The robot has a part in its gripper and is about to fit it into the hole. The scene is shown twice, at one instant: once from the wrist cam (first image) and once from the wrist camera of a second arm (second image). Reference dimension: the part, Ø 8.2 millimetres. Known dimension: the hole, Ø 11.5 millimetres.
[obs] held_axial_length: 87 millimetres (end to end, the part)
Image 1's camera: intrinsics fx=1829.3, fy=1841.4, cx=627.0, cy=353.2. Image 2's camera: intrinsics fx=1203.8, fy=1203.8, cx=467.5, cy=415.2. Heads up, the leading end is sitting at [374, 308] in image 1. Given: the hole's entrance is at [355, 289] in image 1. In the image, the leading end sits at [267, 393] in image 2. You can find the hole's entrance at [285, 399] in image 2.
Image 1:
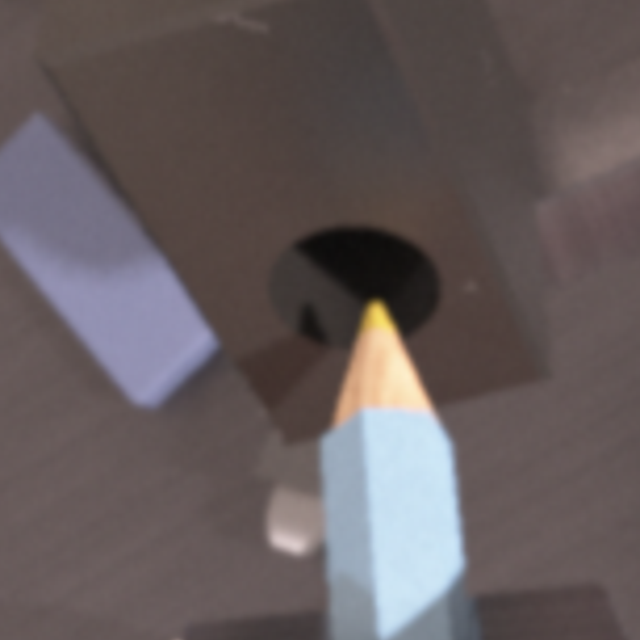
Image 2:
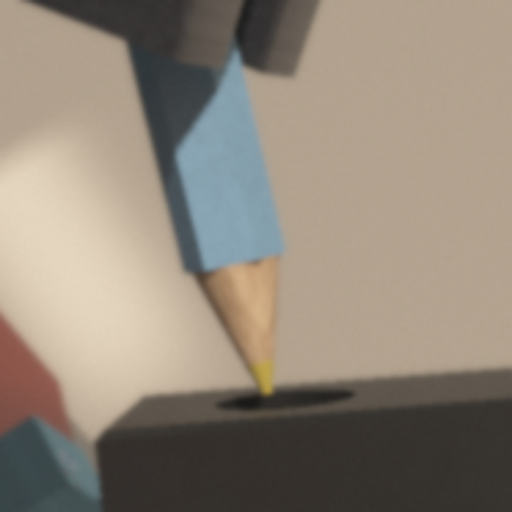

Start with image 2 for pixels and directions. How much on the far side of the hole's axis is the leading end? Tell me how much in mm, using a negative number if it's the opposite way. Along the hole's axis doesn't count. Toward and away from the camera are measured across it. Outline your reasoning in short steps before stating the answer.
Image 2: leading end at [267, 393], hole at [285, 399]
Image 1: leading end at [374, 308], hole at [355, 289]
Let g be the gap along the axis, d the offset away from image 2's camera, and s the offset to the right in image 2
s ≈ -1.4 mm
In image 2 it looks 0.6 mm out along the axis: 0.99 g + 0.13 d = 0.6
In image 1 it looks 1.3 mm across the axis (right is positive): -0.91 d - 0.42 s = 1.3
Solving: g = 0.7 mm, d = -0.8 mm
Final answer: -0.8

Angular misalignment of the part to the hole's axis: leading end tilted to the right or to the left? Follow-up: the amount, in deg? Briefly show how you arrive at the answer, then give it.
Leading end at [267, 393]
20 mm back along its center line: [206, 144]
If it were straight, that would be at [244, 139]
The difference has a component of 38.5 px to the left
At about 13.06 px/mm, that's 38.5 / 13.06 = 2.9 mm
Its rear end leans asin(2.9 / 20) = 8° that way, so its leading end points to the right
Final answer: Right, 8°

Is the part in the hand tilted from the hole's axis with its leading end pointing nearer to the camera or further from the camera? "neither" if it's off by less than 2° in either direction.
neither

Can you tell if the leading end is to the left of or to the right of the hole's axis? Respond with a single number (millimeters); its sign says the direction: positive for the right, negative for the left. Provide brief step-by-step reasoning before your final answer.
Leading end at [267, 393], hole at [285, 399]
Gap along the axis ≈ 0.7 mm
Pushed straight in, it lands at [267, 402]
Its miss has a component of 18.0 px to the left
Scale that way ≈ 12.47 px/mm
Offset = 18.0 / 12.47 = 1.4 mm
Final answer: -1.4
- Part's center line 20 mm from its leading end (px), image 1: [396, 570]
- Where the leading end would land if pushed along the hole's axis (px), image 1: [374, 300]

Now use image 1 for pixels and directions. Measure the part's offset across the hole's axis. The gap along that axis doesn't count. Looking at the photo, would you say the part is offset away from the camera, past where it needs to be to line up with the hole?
Yes

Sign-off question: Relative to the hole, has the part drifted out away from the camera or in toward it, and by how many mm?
Out away from the camera, 1.0 mm

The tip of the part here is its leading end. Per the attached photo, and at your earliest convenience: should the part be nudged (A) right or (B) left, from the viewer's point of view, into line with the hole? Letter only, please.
B

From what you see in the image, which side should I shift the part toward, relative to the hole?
The left

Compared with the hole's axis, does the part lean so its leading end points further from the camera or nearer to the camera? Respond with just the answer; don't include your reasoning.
Nearer

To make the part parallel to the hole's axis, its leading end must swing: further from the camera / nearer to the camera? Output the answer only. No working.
Further
